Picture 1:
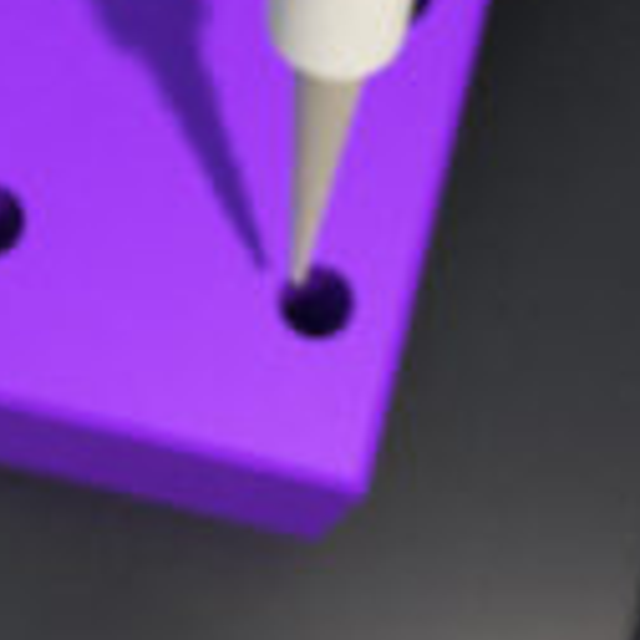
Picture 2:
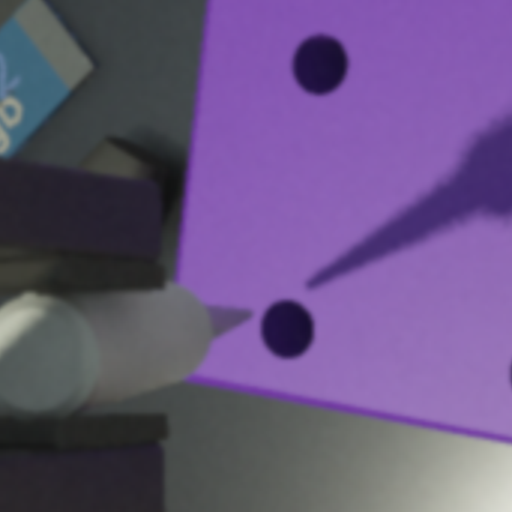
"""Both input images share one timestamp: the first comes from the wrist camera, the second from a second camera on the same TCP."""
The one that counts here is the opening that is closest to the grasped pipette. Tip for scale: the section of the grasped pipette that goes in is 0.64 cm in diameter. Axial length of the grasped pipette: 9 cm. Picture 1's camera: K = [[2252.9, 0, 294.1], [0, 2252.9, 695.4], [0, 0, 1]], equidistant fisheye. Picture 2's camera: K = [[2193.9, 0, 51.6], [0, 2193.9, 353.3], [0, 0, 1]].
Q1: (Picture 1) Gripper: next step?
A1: Swing the grasped pipette's back end 14.9 deg toward the bottom of the picture, pivoting on its leading end. Shift the grasped pipette 0.3 cm to the right. Then push it straight in.
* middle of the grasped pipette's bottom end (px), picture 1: [296, 277]
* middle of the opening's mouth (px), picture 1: [316, 302]
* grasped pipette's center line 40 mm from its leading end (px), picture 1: [330, 55]
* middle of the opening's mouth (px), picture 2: [287, 329]
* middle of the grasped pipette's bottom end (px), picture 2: [248, 314]
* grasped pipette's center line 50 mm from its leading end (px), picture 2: [150, 335]
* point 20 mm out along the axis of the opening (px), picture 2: [214, 340]
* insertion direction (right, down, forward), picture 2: [0.52, -0.08, 0.85]
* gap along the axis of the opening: 1.1 cm
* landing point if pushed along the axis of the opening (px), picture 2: [287, 308]
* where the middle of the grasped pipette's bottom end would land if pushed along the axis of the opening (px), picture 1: [289, 298]
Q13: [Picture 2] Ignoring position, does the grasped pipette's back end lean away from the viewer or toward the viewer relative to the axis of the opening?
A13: toward
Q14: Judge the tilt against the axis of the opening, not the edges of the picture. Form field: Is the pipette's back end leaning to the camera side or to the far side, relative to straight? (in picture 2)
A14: The back end leans 14.9° to the camera side.
